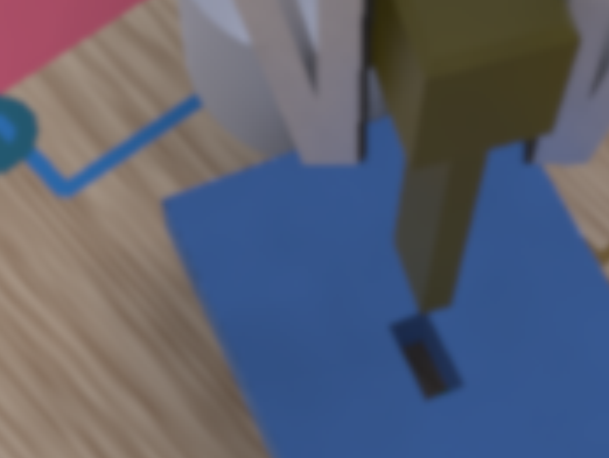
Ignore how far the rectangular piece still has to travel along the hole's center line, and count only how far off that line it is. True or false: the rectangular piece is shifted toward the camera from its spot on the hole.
False

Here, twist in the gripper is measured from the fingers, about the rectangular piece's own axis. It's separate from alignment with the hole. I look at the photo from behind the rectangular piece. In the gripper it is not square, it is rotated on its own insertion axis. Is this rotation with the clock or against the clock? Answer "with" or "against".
against

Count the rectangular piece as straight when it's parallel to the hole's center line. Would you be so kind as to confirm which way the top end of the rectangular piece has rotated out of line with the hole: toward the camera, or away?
Toward

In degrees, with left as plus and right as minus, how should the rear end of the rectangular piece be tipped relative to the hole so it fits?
+2°

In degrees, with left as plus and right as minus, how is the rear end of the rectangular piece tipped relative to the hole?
-2°

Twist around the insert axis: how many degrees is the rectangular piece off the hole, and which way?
6°, clockwise

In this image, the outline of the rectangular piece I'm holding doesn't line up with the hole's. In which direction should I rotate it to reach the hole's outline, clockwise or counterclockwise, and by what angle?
Counterclockwise, 6°.

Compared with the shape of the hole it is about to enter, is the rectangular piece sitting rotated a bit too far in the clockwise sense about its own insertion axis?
Yes

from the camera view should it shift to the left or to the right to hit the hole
to the right

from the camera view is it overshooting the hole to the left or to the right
to the left
